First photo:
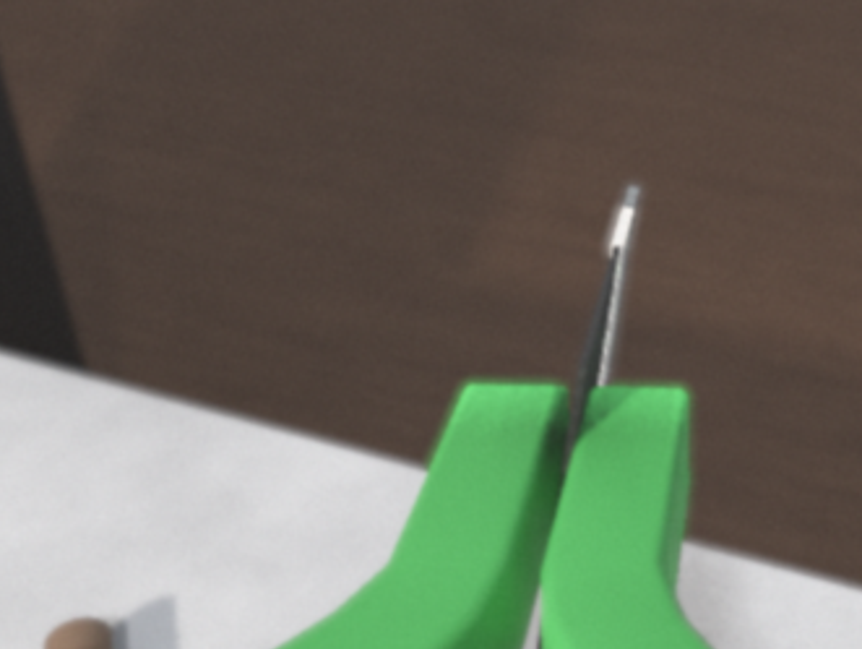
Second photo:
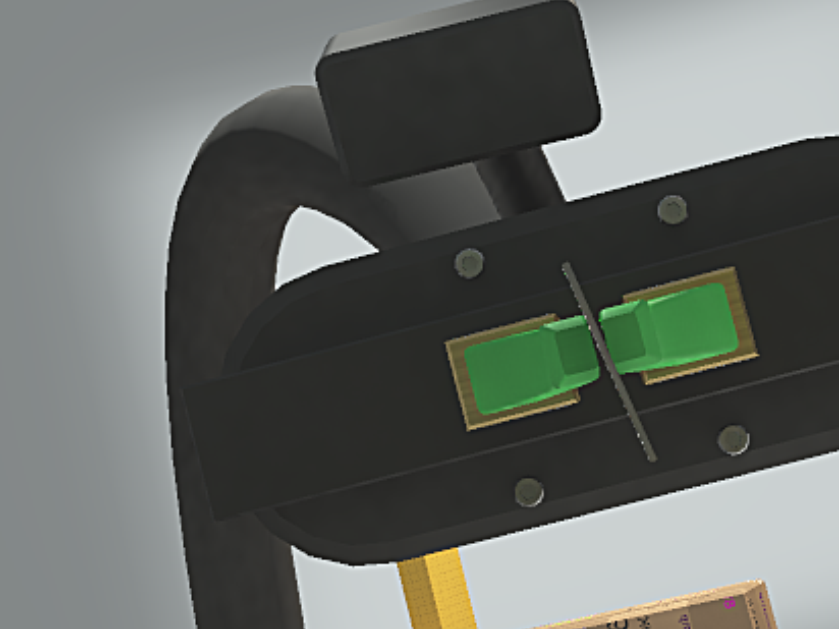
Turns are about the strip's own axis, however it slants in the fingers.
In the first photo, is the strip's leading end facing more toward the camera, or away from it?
away

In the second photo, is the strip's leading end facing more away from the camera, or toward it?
toward

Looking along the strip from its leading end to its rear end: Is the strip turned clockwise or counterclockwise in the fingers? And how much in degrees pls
counterclockwise, 10°
